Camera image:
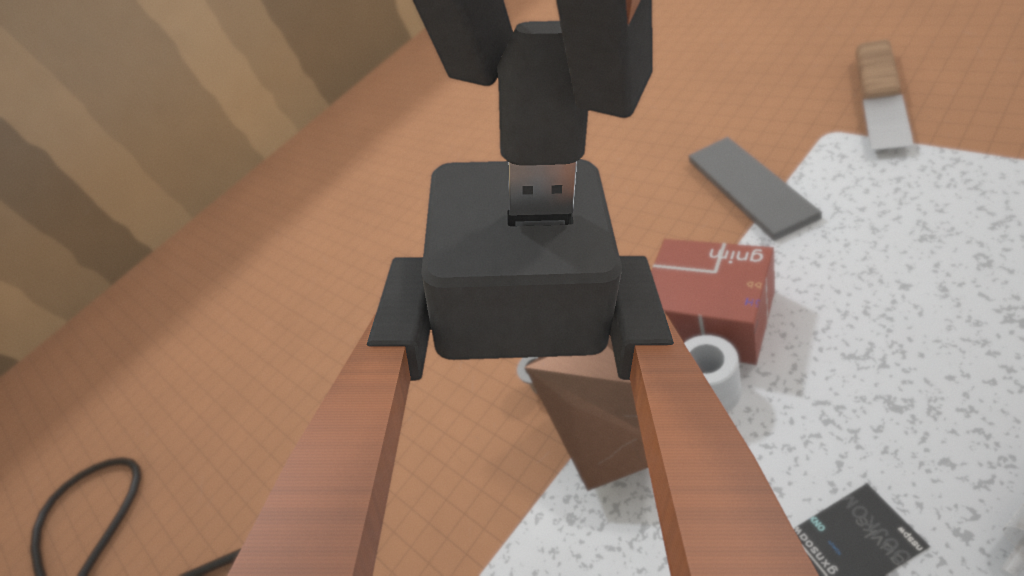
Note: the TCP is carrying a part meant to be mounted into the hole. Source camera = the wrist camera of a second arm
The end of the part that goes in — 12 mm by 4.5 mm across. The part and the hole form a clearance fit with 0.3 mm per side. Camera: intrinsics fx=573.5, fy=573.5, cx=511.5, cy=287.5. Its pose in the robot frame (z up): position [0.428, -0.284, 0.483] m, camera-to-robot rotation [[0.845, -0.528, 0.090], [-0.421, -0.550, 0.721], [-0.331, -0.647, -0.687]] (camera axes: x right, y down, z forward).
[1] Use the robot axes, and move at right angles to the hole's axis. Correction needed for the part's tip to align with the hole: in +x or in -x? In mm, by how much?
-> 0 mm
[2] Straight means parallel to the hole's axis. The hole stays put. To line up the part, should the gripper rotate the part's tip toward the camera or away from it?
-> Rotate the tip 4° away from the camera.
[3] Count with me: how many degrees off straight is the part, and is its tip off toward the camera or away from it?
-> 4 degrees, toward the camera.
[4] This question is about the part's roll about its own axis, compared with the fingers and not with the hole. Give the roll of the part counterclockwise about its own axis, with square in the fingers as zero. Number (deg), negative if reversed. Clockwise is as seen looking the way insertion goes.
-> 31
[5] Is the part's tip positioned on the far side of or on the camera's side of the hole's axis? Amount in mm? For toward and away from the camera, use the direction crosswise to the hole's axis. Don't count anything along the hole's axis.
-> 0 mm
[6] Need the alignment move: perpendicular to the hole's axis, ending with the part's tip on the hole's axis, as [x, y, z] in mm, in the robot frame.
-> [0.0, 0.1, 0.0]
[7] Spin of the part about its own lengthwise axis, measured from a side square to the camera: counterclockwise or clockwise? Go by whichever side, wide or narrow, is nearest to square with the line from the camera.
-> counterclockwise
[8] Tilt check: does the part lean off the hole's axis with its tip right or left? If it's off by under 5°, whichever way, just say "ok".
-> ok
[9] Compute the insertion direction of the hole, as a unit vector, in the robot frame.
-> [-0.29, 0.15, -0.95]
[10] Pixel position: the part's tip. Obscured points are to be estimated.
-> (540, 208)
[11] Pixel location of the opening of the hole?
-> (540, 216)
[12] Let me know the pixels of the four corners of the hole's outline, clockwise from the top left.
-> (506, 209), (571, 207), (574, 224), (507, 226)
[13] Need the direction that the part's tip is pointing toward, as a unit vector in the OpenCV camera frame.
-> [0.01, 0.74, 0.68]
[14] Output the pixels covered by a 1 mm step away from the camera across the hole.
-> 3.3
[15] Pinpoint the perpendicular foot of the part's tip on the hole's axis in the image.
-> (540, 208)
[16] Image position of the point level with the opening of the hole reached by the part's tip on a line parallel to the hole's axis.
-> (540, 217)
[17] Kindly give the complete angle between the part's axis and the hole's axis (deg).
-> 4
